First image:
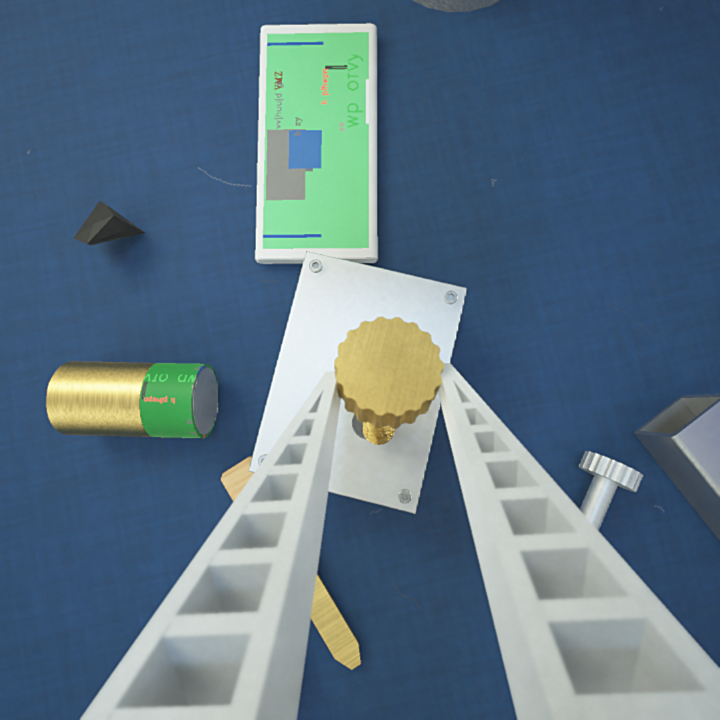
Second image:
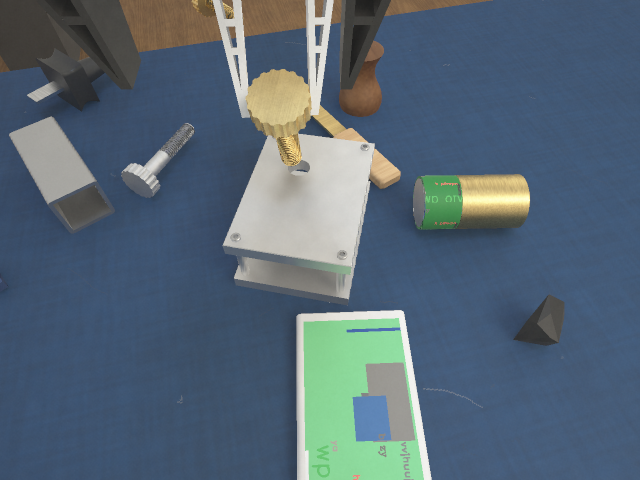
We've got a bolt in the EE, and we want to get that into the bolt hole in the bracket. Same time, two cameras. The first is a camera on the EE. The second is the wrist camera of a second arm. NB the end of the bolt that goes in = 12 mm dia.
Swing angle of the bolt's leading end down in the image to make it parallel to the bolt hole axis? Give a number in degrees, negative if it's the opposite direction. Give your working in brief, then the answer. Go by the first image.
Leading end at (378, 430)
50 mm back along its center line: (387, 376)
If it were straight, that would be at (379, 439)
The difference has a component of 62.6 px up in the image
At about 3.69 px/mm, that's 62.6 / 3.69 = 17.0 mm
Its rear end leans asin(17.0 / 50) = 20° that way, so its leading end points down in the image
Final answer: -20

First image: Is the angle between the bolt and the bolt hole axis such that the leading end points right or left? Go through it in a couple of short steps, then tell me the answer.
Leading end at (378, 430)
50 mm back along its center line: (387, 376)
If it were straight, that would be at (379, 439)
The difference has a component of 7.6 px right
At about 3.68 px/mm, that's 7.6 / 3.68 = 2.1 mm
Its rear end leans asin(2.1 / 50) = 2° that way, so its leading end points left
Final answer: Left

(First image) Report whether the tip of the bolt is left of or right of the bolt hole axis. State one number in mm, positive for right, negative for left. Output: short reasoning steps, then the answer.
Leading end at (378, 430), bolt hole at (368, 422)
Gap along the axis ≈ 5.9 mm
Pushed straight in, it lands at (378, 429)
Its miss has a component of 10.2 px right
Scale that way ≈ 2.58 px/mm
Offset = 10.2 / 2.58 = 4.0 mm
Final answer: 4.0

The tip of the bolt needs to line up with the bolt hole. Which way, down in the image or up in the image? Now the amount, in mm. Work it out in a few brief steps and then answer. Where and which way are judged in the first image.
Leading end at (378, 430), bolt hole at (368, 422)
Gap along the axis ≈ 5.9 mm
Pushed straight in, it lands at (378, 429)
Its miss has a component of 6.5 px down in the image
Scale that way ≈ 2.61 px/mm
Offset = 6.5 / 2.61 = 2.5 mm
Final answer: Up, 2.5 mm
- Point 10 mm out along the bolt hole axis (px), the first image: (367, 423)
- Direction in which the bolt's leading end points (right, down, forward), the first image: [-0.02, 0.43, 0.90]
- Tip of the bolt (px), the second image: (291, 157)
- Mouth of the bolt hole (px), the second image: (298, 167)
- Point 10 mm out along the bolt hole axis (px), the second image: (298, 154)
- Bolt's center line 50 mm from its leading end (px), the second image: (280, 107)
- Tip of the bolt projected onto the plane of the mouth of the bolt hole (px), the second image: (292, 164)

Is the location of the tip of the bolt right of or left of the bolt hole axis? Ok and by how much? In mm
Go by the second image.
Left, 3.8 mm

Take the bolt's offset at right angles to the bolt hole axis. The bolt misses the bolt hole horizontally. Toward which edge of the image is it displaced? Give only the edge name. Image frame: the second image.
left
